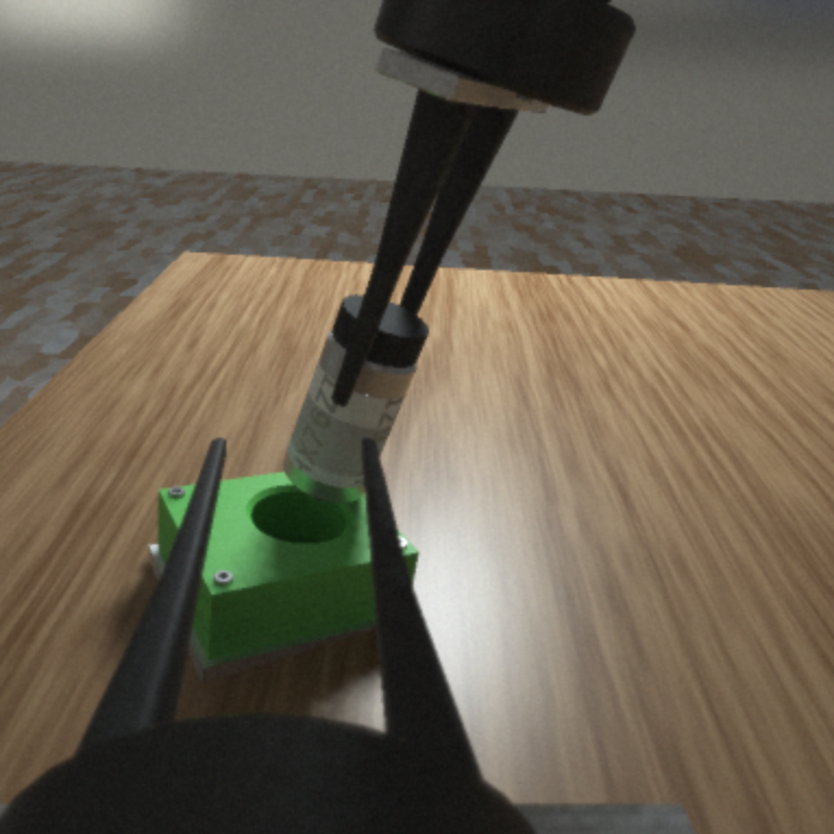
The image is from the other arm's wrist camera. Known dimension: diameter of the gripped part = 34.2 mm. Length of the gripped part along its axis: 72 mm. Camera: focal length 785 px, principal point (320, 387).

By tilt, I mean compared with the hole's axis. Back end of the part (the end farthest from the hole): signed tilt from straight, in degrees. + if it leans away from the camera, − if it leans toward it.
-3°
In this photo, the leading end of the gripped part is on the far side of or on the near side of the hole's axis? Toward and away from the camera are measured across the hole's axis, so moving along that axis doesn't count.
Far side
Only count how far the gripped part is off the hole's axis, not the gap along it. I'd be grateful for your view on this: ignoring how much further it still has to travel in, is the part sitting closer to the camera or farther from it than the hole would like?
farther
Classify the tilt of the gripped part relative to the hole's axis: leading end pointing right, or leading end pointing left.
Left
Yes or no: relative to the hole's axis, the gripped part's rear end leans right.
Yes
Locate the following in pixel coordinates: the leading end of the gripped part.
(322, 478)
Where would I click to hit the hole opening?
(299, 512)
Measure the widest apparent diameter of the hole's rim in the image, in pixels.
97 px
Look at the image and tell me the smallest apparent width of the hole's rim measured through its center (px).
52 px
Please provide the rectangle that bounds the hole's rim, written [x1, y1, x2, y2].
[251, 487, 347, 540]
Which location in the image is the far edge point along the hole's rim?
(302, 487)
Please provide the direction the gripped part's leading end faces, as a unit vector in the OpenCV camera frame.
[-0.31, 0.85, 0.43]
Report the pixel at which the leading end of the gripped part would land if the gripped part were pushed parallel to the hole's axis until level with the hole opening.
(321, 492)
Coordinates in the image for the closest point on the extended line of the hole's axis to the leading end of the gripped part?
(301, 498)
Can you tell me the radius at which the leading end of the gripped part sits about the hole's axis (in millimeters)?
18.0 mm
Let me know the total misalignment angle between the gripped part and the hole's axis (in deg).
13°
